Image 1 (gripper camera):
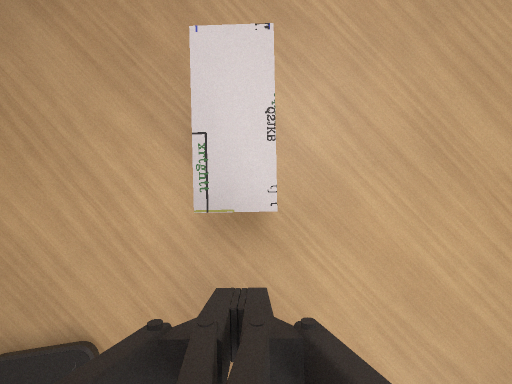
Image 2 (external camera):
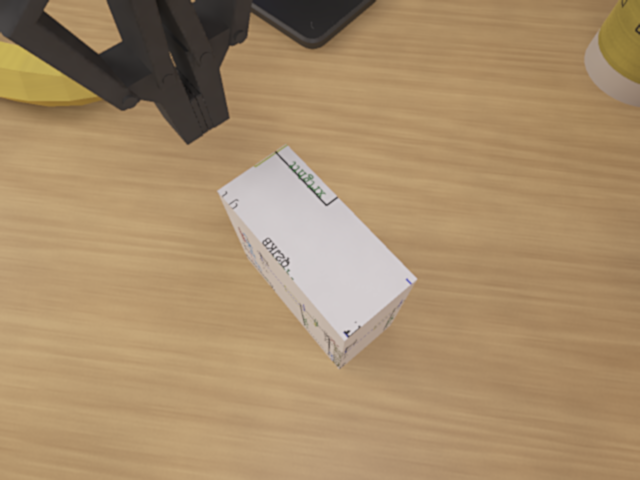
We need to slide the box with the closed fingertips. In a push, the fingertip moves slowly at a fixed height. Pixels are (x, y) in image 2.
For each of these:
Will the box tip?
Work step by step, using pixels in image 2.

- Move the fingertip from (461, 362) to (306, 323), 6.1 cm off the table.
Center of mass: (315, 266)
The push is 6.1 cm up, and the edge of the base is 3.6 cm past the center of mass.
Tipping takes table friction over about 0.6, and most tables have less.
Answer: No.
